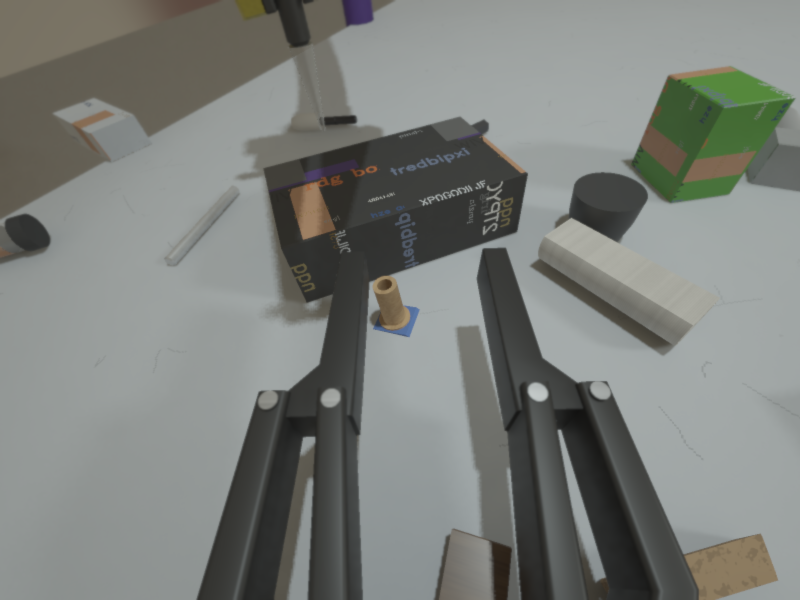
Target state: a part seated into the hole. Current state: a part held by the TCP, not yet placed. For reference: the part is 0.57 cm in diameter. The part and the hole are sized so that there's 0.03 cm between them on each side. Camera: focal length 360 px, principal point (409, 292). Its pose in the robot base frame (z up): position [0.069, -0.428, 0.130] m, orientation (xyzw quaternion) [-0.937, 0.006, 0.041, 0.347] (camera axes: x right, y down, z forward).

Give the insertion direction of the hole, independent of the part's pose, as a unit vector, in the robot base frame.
[0.08, -0.02, -1.00]

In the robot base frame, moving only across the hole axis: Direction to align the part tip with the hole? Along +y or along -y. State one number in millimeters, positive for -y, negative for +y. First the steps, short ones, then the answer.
Move right ≈ 3.5 mm, along [0.95, 0.30, 0.07]
Move to the far side ≈ -0.3 mm, along [-0.29, 0.96, -0.04]
y: 3.5 × 0.3 + -0.3 × 0.96 = 0.8 mm
Answer: -0.8

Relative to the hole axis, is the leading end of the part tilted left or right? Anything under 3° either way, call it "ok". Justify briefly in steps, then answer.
Leading end at (323, 130)
20 mm back along its center line: (300, 45)
If it were straight, that would be at (295, 46)
The difference has a component of 5.4 px right
At about 4.28 px/mm, that's 5.4 / 4.28 = 1.3 mm
Its back end leans asin(1.3 / 20) = 4° that way, so its leading end points left
Answer: Left

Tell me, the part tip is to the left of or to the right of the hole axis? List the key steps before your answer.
Leading end at (323, 130), hole at (384, 284)
Gap along the axis ≈ 64.0 mm
Pushed straight in, it lands at (376, 286)
Its miss has a component of 8.7 px left
Scale that way ≈ 2.47 px/mm
Offset = 8.7 / 2.47 = 3.5 mm
Answer: Left
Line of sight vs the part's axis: 69°
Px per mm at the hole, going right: 2.5
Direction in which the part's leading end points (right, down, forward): [0.10, 0.67, 0.73]
